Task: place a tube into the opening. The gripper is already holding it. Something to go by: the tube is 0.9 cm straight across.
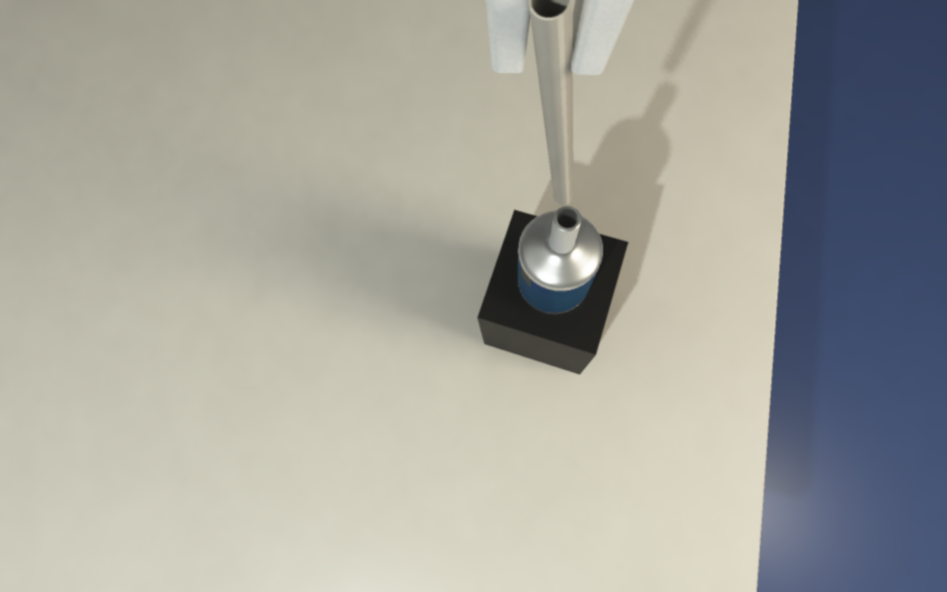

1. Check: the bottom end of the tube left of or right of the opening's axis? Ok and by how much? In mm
left, 3.8 mm

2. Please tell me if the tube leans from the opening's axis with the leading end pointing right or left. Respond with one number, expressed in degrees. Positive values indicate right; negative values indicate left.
4

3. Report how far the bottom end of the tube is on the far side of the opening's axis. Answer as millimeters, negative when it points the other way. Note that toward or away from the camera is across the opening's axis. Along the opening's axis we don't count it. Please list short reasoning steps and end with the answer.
Leading end at (563, 195), opening at (567, 218)
Gap along the axis ≈ 8.7 mm
Pushed straight in, it lands at (562, 203)
Its miss has a component of 13.6 px farther from the camera
Scale that way ≈ 1.99 px/mm
Offset = 13.6 / 1.99 = 6.8 mm
=> 6.8

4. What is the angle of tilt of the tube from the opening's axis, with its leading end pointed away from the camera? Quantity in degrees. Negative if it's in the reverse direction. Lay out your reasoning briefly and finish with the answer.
Leading end at (563, 195)
50 mm back along its center line: (561, 158)
If it were straight, that would be at (574, 138)
The difference has a component of 21.4 px closer to the camera
At about 2.44 px/mm, that's 21.4 / 2.44 = 8.8 mm
Its upper end leans asin(8.8 / 50) = 10° that way, so its leading end points farther from the camera
=> 10
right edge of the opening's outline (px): (577, 220)
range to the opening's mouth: 27.8 cm
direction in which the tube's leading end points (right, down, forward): [0.17, 0.11, 0.98]
